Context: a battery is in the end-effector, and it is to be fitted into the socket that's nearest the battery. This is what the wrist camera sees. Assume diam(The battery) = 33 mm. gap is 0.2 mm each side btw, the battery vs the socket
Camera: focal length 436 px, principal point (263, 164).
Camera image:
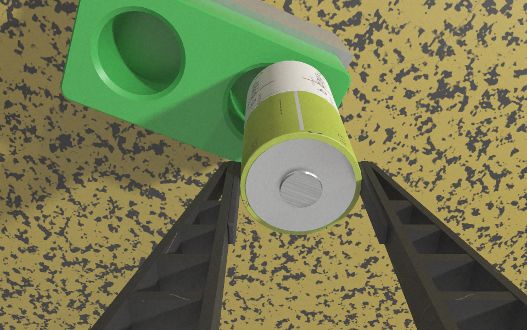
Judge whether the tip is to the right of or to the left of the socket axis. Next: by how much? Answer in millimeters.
9.0 mm right
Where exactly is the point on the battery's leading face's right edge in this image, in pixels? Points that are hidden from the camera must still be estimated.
(331, 97)
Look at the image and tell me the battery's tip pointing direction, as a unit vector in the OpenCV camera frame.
[0.00, -0.50, 0.86]
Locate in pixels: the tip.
(288, 101)
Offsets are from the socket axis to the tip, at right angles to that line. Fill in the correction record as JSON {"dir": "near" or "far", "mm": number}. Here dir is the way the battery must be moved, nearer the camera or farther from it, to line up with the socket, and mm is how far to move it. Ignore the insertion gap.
{"dir": "far", "mm": 5.0}
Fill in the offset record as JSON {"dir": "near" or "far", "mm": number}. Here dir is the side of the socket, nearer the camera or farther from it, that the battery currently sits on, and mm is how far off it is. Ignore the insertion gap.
{"dir": "near", "mm": 5.0}
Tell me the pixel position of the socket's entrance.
(266, 107)
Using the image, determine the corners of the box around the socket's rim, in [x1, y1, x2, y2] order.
[227, 67, 306, 144]
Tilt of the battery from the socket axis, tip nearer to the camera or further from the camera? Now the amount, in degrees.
4.1° nearer
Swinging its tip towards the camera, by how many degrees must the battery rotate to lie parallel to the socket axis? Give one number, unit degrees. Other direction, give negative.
-4.1
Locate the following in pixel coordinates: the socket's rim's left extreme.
(227, 111)
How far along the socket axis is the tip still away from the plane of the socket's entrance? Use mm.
10.7 mm
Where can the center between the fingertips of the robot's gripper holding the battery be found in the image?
(297, 170)
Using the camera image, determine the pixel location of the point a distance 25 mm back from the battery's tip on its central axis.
(292, 129)
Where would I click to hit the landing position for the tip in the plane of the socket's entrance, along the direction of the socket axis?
(287, 93)
